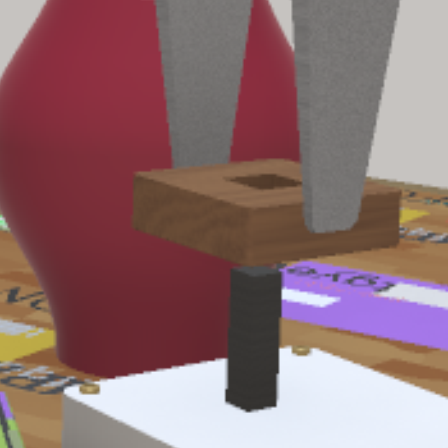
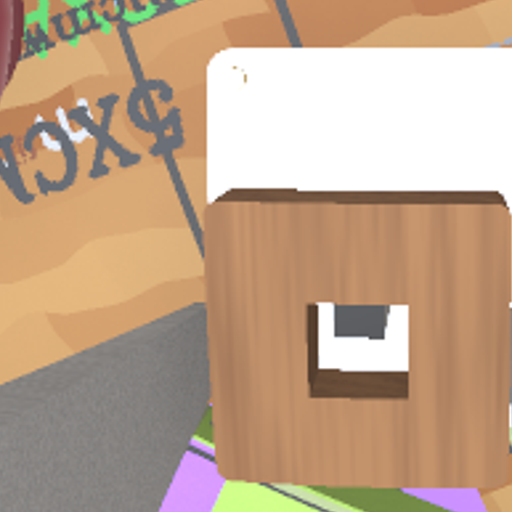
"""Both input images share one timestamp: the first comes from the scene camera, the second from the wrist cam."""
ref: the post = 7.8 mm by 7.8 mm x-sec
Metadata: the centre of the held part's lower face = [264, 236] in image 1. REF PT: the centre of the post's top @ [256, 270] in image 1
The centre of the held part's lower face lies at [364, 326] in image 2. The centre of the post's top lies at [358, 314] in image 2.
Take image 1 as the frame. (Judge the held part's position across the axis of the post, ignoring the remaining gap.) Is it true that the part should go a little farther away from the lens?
Yes
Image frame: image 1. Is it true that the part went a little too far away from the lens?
No
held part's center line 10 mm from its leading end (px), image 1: [266, 190]
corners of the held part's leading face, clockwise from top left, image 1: [128, 227], [277, 209], [402, 246], [248, 268]
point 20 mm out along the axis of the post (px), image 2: [346, 356]
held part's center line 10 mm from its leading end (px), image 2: [358, 348]
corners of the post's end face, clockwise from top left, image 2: [332, 290], [383, 290], [384, 339], [334, 338]
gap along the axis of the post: 7.5 mm
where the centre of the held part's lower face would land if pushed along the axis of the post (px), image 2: [368, 312]
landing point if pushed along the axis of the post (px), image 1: [262, 271]
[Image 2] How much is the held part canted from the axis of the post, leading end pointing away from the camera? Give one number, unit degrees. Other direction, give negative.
0
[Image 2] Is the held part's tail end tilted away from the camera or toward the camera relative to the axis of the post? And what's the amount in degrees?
0 degrees
